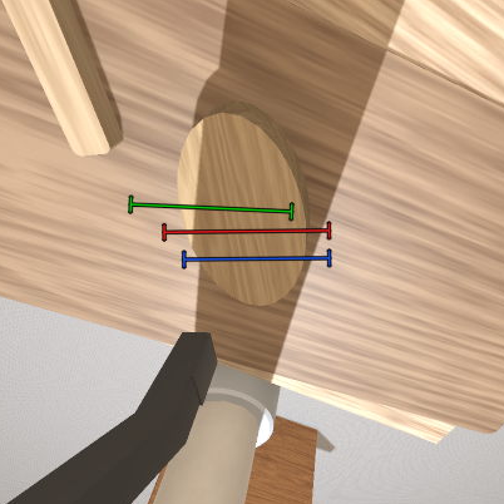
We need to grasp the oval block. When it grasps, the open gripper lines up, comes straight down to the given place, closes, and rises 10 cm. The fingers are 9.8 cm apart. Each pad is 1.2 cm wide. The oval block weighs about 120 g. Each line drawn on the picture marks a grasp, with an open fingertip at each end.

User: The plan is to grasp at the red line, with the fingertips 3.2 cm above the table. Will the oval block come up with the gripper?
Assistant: No.
